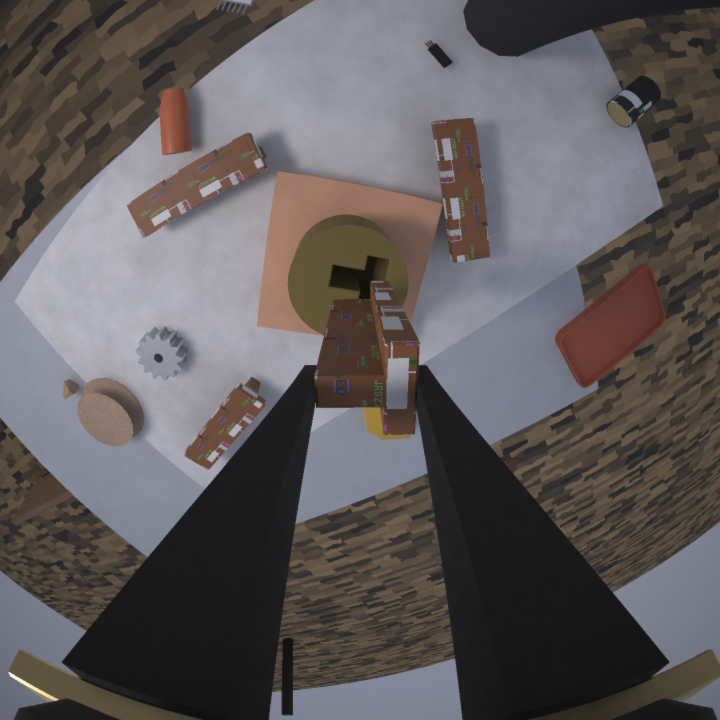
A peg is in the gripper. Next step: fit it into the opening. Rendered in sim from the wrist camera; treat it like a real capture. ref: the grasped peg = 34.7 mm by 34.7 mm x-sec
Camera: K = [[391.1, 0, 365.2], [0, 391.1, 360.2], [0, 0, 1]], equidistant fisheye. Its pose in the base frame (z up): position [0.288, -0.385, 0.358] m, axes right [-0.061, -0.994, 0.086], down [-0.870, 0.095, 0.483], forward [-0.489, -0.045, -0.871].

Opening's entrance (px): (357, 280)
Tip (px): (361, 307)
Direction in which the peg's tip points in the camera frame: [-0.03, -0.36, 0.93]
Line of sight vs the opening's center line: 17.7°
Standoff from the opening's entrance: 43.4 mm
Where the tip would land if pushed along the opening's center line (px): (356, 286)

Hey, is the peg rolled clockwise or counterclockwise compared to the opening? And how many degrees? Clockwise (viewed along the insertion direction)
Counterclockwise, 11.8°

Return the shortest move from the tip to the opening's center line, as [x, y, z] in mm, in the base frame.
[4.7, -1.2, 0.0]

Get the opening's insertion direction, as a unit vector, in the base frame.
[0.00, 0.00, -1.00]

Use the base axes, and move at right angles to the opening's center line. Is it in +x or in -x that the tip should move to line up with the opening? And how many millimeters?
+x, 4.7 mm

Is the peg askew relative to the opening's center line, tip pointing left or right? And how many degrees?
Right, 1.7°

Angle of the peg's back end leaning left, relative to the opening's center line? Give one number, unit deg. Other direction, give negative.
1.7

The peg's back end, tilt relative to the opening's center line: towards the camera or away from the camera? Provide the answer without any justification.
Towards

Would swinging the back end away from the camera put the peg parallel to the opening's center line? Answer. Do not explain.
Yes

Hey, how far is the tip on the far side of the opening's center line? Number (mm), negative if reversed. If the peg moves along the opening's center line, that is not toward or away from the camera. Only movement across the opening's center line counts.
4.5

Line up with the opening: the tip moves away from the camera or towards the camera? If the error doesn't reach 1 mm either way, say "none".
Towards
